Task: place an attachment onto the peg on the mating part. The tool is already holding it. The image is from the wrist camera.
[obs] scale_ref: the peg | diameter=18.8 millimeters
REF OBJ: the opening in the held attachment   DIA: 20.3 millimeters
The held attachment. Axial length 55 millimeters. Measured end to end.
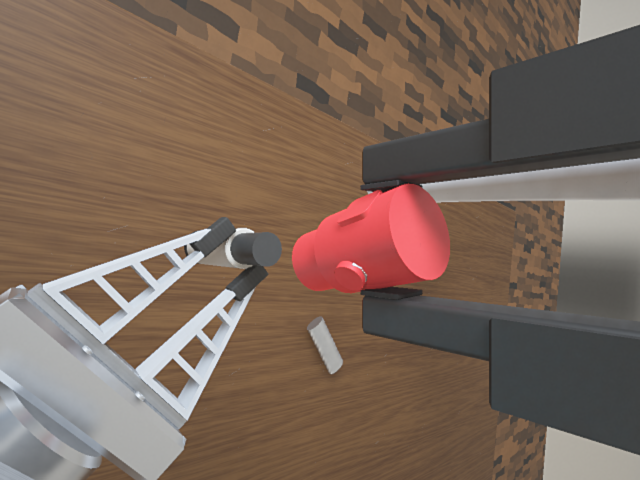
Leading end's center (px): (315, 261)
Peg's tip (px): (267, 249)
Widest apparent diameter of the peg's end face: 35 px
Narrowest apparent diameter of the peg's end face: 29 px
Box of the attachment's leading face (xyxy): [291, 233, 337, 290]
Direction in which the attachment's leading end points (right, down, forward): [-0.63, 0.23, 0.74]
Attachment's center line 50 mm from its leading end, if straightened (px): (413, 268)
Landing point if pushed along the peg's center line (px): (257, 257)
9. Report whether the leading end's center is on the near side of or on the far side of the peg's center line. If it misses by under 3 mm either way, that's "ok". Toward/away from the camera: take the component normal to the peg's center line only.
Near side
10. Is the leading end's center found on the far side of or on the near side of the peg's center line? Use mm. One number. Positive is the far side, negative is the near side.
-6
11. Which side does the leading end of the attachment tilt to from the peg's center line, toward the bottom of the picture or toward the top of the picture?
Down
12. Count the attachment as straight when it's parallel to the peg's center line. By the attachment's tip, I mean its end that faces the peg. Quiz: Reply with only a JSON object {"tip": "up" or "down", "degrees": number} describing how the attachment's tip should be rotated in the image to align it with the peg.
{"tip": "up", "degrees": 13}
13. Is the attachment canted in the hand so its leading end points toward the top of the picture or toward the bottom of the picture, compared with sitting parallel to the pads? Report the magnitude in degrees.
Down, 13°
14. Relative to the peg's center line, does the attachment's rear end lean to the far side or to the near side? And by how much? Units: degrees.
Near side, 1°
